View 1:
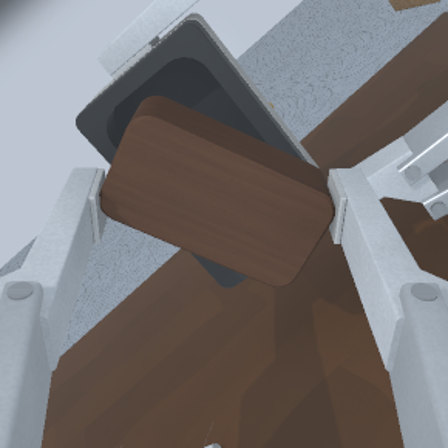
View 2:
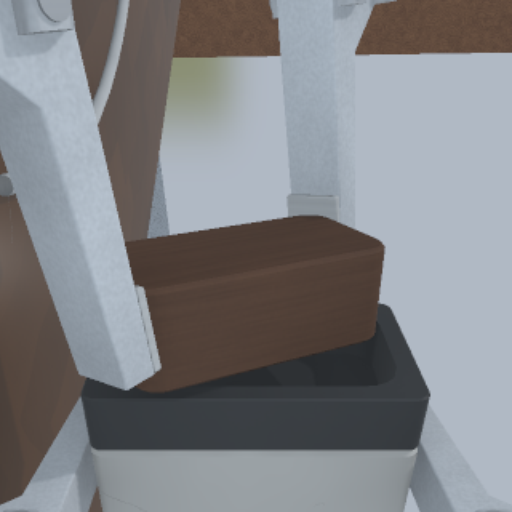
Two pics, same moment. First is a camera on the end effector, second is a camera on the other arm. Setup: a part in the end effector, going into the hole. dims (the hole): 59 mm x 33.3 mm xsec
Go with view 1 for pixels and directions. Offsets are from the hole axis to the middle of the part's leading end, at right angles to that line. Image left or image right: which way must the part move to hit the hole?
Image left
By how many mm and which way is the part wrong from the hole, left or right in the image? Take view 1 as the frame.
2 mm right
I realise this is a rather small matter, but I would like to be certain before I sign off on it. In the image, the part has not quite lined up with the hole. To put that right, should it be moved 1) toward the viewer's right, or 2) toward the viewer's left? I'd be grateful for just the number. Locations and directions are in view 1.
2
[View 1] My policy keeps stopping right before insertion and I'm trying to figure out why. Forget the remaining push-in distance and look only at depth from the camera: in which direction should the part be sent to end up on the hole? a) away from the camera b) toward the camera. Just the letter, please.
b
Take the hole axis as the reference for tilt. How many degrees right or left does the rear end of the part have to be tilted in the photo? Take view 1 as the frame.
2° right.
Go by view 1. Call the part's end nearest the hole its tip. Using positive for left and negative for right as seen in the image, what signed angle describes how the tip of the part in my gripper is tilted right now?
-2°
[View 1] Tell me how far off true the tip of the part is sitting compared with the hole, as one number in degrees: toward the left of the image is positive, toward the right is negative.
-2°
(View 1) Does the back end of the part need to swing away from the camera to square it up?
No
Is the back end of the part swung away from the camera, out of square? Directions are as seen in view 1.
Yes
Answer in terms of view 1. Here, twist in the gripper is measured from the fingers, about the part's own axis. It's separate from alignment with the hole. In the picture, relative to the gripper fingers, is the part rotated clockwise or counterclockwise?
It's rotated clockwise.
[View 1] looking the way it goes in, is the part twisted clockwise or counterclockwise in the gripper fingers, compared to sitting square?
clockwise
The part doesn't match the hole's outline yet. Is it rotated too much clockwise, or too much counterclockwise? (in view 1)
It's rotated too much counterclockwise.
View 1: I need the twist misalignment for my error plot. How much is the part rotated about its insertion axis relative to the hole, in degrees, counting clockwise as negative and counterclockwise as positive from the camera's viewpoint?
26°
